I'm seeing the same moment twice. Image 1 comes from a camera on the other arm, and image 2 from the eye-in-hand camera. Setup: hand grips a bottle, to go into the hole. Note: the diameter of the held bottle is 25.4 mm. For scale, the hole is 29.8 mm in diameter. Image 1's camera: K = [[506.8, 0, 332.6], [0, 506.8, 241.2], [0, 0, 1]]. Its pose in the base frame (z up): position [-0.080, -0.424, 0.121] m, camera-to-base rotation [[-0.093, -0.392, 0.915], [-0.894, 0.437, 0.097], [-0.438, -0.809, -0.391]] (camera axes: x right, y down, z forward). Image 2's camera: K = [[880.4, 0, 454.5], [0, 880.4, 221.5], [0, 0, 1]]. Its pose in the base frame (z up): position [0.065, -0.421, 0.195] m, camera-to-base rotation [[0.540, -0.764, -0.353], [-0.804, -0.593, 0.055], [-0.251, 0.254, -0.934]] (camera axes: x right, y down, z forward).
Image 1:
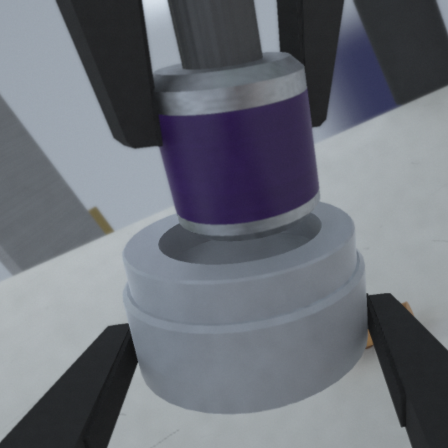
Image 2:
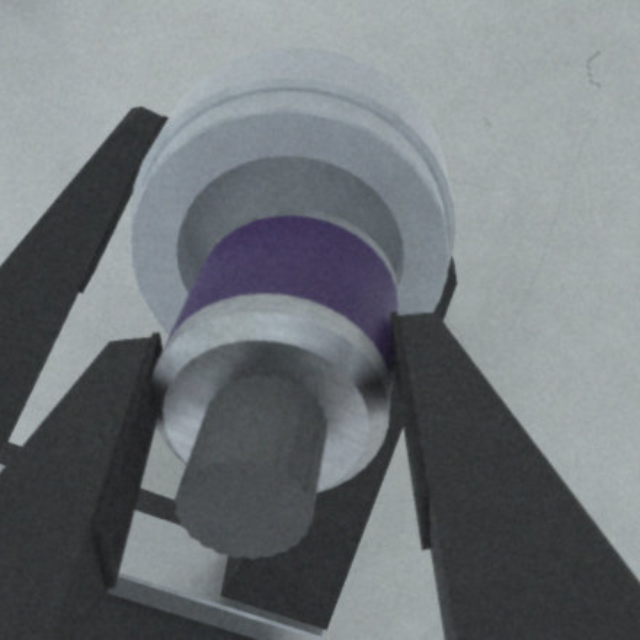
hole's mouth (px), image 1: (241, 230)
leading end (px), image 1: (252, 214)
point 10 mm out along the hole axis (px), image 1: (234, 178)
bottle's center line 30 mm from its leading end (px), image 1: (218, 37)
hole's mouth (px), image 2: (292, 260)
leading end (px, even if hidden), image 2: (302, 287)
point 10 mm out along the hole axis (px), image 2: (285, 299)
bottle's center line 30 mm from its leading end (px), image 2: (260, 448)
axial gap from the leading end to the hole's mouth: 3 mm
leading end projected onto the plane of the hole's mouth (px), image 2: (304, 274)
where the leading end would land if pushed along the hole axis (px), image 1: (254, 231)
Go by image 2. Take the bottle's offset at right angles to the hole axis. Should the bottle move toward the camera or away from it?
toward
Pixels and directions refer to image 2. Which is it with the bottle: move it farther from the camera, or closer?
Move it closer to the camera, 2 mm.
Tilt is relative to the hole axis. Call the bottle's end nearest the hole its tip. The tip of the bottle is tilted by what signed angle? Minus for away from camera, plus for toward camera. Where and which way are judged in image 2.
+3°
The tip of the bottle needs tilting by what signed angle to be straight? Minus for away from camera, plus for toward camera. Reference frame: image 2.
-3°
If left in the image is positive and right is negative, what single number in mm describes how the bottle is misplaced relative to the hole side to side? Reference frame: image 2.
-2 mm
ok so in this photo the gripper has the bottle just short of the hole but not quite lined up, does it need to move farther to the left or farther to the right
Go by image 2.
farther to the left
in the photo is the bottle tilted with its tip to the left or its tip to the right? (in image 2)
right
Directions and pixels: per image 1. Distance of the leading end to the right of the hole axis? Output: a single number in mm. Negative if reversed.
2
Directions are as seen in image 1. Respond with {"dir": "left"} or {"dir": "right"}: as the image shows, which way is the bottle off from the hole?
{"dir": "right"}
